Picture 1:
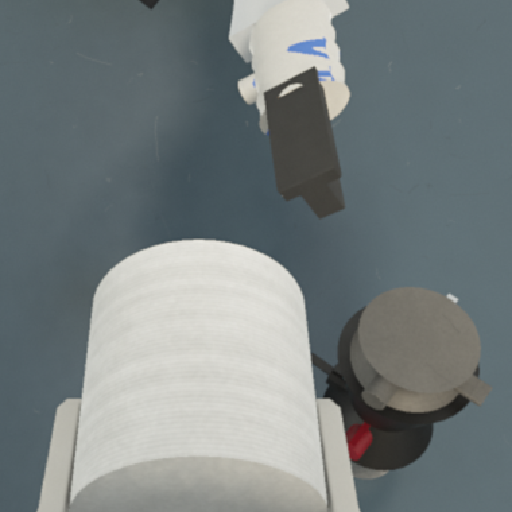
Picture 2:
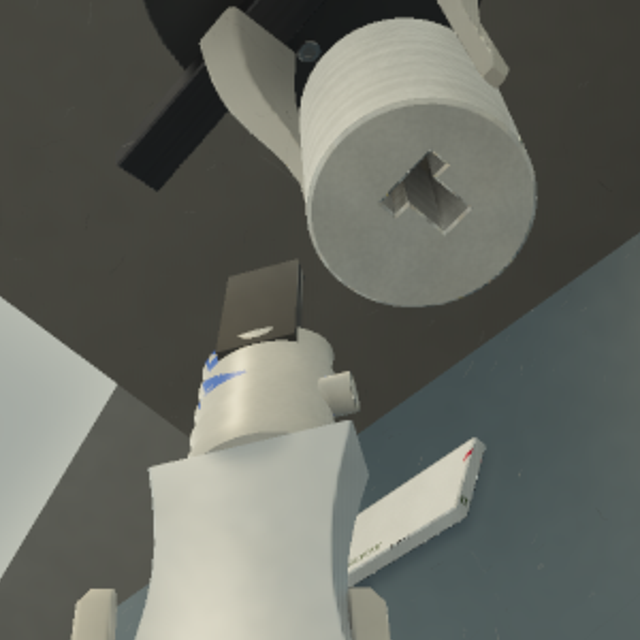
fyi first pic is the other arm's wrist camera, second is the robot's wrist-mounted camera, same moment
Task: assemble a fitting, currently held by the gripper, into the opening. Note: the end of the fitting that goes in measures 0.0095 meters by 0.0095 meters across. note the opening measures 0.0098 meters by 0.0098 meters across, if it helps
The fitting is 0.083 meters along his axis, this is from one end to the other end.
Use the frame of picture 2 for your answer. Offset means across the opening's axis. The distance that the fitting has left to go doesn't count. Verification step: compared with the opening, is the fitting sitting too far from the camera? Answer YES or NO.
YES

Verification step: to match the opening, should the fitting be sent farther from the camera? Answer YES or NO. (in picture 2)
NO

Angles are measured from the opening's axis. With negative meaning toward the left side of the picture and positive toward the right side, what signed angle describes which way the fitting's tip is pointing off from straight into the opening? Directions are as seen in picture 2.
+2°

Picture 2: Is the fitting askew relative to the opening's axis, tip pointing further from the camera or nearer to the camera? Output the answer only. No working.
further

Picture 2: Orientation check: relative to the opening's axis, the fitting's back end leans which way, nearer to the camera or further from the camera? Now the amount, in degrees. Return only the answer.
nearer, 6 degrees

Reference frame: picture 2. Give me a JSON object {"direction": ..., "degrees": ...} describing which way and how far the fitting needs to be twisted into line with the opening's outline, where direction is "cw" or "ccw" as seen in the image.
{"direction": "ccw", "degrees": 33}

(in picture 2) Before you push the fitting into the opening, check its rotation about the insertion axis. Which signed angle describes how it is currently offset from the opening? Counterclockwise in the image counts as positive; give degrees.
-33°
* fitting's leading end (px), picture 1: (319, 197)
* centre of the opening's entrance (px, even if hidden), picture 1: (185, 311)
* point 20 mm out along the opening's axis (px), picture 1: (186, 221)
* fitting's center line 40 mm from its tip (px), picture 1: (290, 34)
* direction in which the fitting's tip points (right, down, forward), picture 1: [0.04, 0.81, -0.58]
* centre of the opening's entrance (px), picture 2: (431, 199)
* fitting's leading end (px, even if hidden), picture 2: (273, 298)
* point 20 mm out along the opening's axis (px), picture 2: (450, 269)
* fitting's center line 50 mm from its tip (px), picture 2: (255, 508)
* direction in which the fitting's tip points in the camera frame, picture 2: [0.04, -0.47, 0.88]
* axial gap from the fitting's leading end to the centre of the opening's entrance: 13.1 mm
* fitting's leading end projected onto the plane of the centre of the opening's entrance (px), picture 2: (272, 252)
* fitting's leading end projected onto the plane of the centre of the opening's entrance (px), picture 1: (328, 259)

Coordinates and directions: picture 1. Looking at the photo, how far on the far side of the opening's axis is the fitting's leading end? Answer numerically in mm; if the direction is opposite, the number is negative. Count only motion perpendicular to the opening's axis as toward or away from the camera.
-9.4
